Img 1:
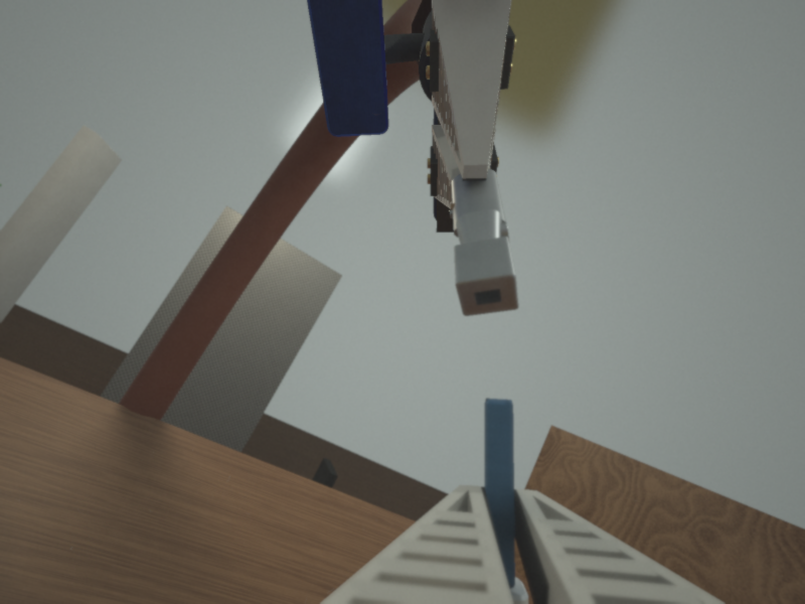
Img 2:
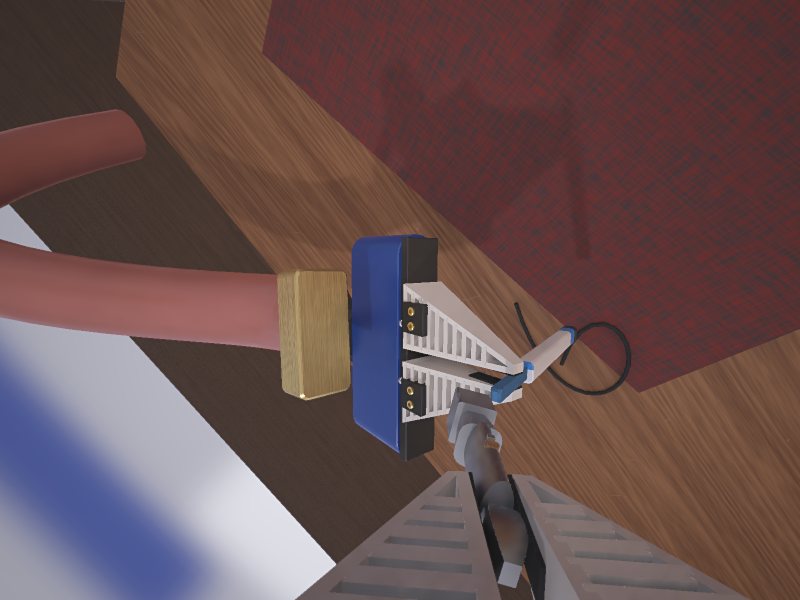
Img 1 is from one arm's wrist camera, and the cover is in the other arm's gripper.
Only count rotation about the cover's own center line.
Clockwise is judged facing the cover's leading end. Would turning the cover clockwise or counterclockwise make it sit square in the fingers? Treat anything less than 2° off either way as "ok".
clockwise
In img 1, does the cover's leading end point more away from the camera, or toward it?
toward
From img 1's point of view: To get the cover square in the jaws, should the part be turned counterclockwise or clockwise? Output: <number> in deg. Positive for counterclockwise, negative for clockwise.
-13
